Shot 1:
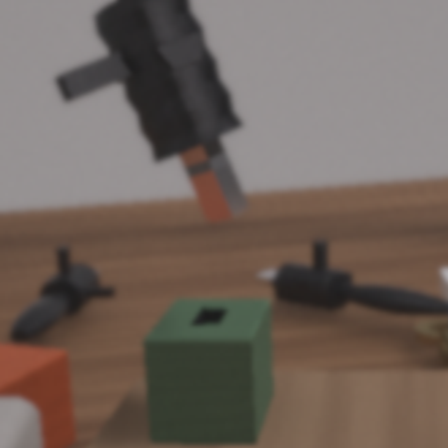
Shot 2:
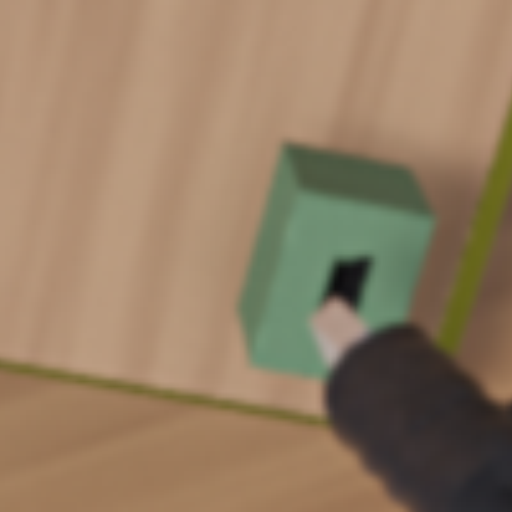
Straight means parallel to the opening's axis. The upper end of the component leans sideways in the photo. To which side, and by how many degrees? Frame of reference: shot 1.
Left, 21°
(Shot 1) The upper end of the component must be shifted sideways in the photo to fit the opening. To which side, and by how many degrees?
Right, 21°
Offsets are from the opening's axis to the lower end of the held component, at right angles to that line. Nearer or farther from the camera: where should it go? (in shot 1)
farther
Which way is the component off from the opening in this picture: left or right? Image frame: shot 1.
right
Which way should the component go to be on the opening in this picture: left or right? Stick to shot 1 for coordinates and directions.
left
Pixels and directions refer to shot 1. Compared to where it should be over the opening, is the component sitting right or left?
right
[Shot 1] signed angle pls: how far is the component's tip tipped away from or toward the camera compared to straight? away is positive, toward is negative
-4°
